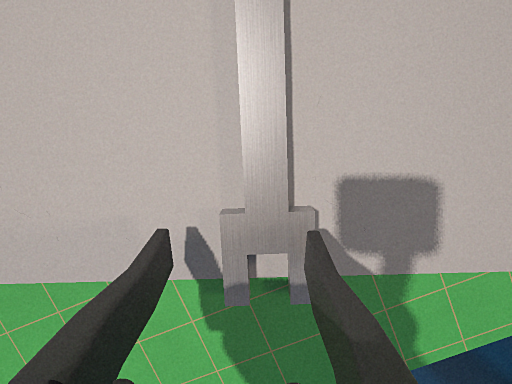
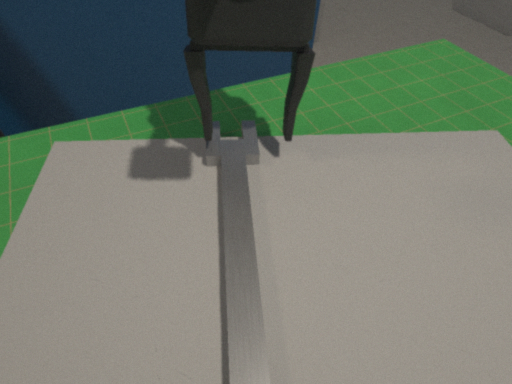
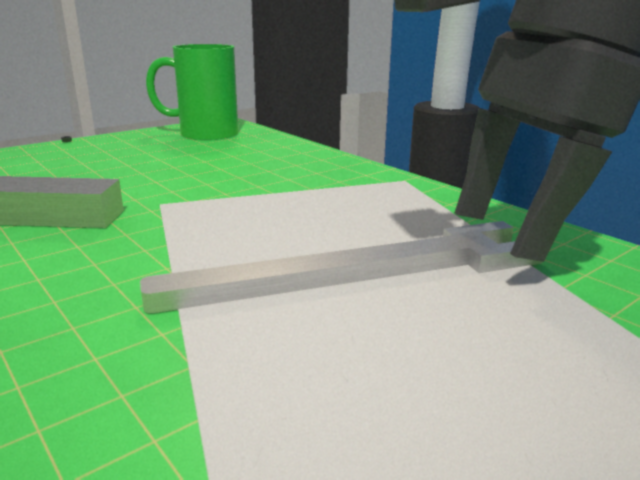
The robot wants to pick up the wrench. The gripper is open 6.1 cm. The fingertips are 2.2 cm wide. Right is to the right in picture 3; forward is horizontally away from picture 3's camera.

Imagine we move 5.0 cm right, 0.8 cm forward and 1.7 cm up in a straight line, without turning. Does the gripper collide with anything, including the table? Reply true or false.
false
